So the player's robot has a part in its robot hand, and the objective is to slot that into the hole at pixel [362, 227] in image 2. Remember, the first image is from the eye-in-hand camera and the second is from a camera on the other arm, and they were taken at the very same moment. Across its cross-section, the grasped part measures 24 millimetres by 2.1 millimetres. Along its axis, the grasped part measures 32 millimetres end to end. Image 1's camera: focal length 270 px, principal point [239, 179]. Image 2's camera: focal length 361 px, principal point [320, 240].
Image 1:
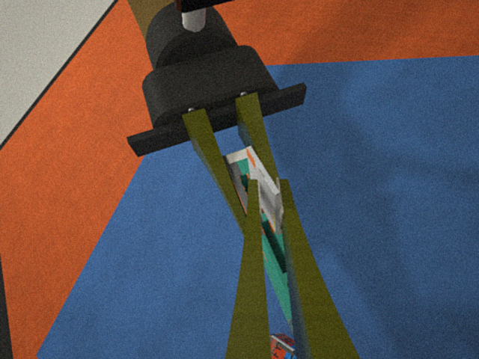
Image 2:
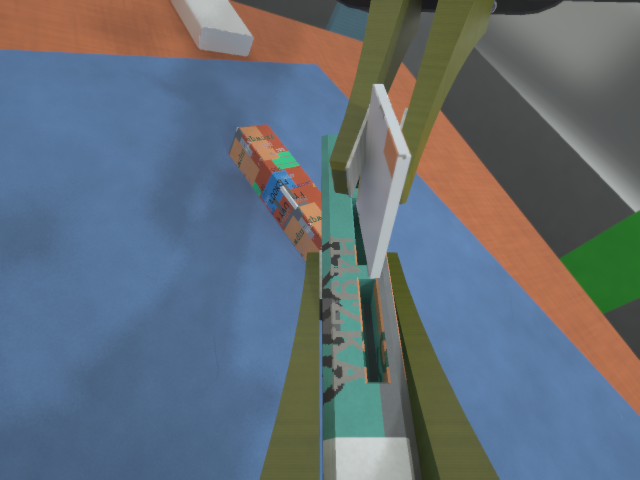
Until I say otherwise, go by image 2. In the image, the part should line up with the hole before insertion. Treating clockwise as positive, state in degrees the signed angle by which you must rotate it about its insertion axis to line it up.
+4°
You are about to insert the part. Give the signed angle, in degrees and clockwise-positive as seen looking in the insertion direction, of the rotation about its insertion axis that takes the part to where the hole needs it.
+4°
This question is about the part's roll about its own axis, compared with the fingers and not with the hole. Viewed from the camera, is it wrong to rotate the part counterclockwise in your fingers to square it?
Yes
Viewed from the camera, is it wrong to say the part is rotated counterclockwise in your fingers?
No
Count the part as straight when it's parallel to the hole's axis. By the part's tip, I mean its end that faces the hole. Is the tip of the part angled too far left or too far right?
Too far left
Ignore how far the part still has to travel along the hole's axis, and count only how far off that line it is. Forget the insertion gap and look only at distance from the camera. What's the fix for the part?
Move it away from the camera.
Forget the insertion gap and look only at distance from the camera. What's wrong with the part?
Too close to the camera.
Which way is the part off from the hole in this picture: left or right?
right
